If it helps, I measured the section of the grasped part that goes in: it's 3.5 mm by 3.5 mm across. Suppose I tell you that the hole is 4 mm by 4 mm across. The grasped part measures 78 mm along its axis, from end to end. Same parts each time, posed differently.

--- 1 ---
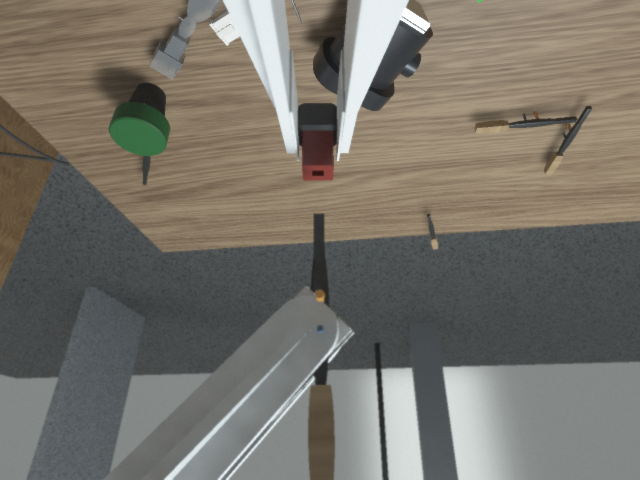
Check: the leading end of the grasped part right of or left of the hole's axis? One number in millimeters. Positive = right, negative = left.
0

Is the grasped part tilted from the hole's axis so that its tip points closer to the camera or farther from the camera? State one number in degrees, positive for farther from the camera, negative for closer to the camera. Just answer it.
0

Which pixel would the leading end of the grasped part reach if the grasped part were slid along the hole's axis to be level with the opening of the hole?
[318, 173]

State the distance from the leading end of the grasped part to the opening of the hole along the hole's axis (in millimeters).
15 mm

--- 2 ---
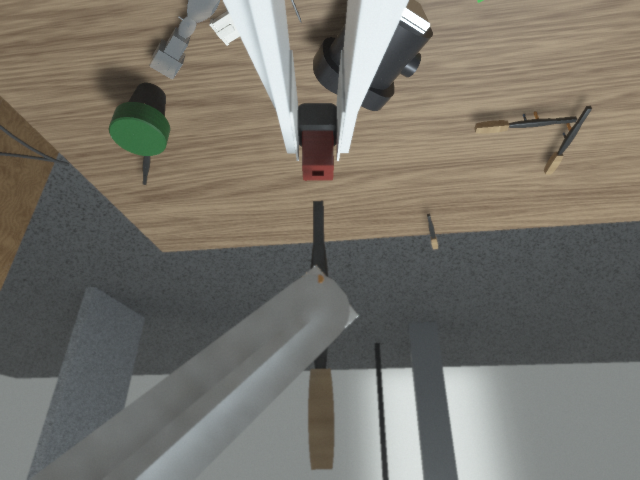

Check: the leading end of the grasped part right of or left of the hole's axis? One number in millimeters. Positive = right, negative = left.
0

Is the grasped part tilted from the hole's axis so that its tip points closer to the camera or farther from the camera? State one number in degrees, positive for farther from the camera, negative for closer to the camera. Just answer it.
0

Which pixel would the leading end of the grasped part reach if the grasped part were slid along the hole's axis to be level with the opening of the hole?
[317, 173]

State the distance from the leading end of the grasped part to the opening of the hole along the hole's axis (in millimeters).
11 mm

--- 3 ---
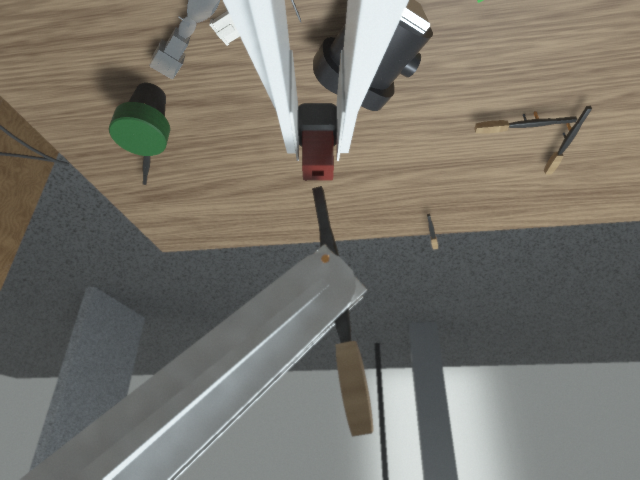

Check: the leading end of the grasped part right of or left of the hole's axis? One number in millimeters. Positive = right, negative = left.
0

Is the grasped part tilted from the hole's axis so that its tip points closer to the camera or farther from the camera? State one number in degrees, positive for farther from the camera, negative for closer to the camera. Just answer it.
0

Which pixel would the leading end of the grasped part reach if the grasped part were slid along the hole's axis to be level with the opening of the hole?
[317, 178]

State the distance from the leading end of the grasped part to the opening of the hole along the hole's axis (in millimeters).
4 mm

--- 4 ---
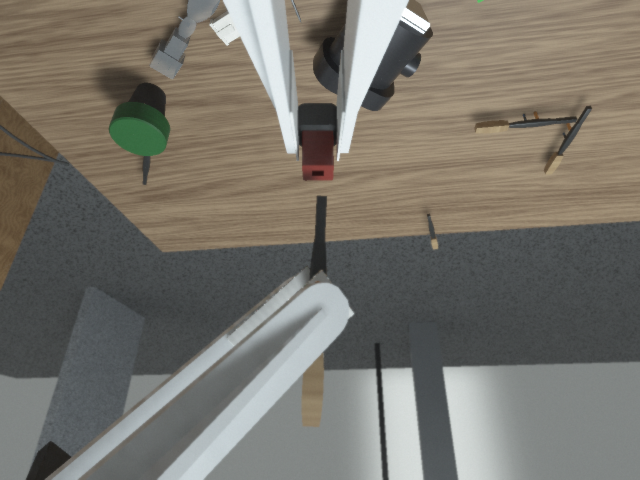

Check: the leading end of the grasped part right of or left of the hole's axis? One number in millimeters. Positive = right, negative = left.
1

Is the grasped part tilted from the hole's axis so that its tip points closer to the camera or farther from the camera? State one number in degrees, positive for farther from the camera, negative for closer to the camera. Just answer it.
-21

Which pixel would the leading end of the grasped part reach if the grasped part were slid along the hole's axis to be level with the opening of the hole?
[321, 174]

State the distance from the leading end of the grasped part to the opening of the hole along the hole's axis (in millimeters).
8 mm

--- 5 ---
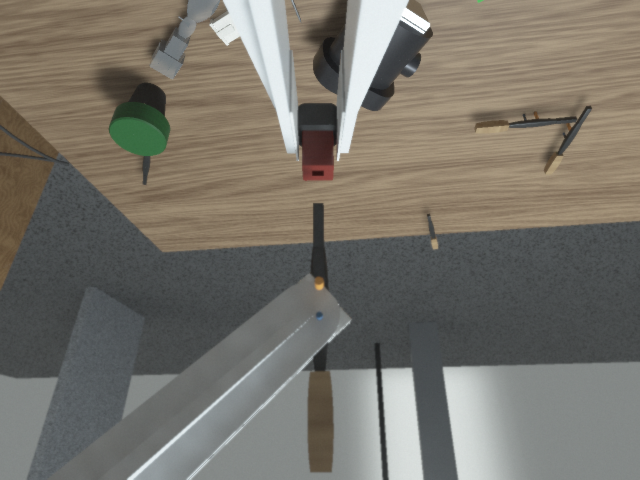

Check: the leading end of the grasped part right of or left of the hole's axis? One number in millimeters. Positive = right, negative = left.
0

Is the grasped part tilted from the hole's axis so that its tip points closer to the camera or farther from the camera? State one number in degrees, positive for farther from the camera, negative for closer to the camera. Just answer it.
0

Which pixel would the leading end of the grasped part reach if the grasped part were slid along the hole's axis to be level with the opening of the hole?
[318, 173]

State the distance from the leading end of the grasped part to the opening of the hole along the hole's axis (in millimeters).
12 mm

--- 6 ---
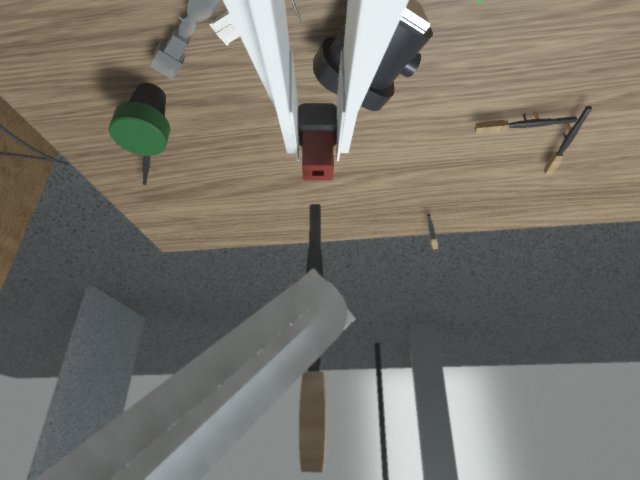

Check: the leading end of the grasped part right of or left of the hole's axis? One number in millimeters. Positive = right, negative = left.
-1

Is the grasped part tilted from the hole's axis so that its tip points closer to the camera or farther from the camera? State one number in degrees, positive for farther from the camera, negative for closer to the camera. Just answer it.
0

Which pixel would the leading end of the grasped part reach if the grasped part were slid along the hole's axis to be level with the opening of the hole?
[315, 174]

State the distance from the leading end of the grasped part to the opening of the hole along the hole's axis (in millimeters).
12 mm

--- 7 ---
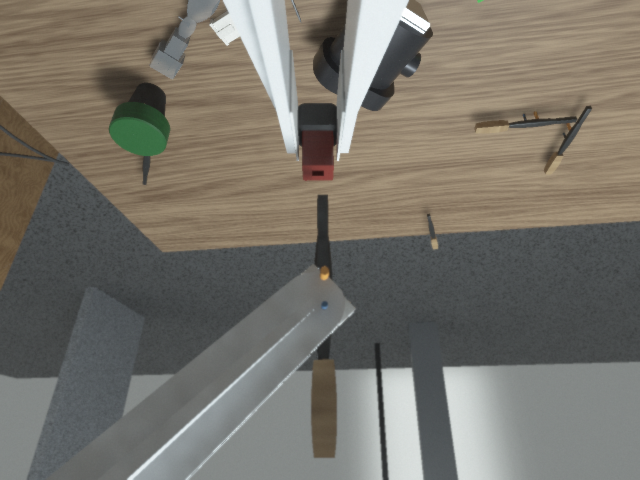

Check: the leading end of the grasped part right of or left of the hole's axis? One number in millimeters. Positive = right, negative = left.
1

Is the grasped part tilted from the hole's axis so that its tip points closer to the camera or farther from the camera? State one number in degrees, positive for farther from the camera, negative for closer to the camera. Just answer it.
-1

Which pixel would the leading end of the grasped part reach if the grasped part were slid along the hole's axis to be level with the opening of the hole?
[322, 173]

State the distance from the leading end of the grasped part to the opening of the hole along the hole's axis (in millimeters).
9 mm
